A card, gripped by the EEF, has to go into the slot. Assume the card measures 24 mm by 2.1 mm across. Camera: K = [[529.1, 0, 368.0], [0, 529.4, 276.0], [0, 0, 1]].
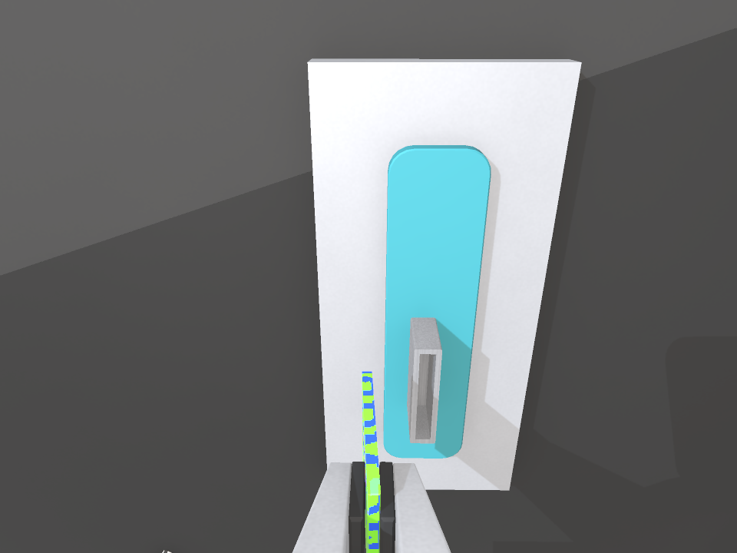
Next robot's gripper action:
Tilt the card's back end 3 deg left, pivoting on its leading end. Shift the card 0.0135 m right and 0.0036 m away from the camera. Then slide it straight in.
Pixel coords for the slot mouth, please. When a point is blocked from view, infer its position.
(425, 398)
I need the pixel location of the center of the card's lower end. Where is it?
(367, 415)
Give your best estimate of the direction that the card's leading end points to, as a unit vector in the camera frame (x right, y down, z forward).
[-0.04, -0.45, 0.89]
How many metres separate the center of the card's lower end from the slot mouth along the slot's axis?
0.0088 m
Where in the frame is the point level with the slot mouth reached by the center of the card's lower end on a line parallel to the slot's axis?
(367, 389)
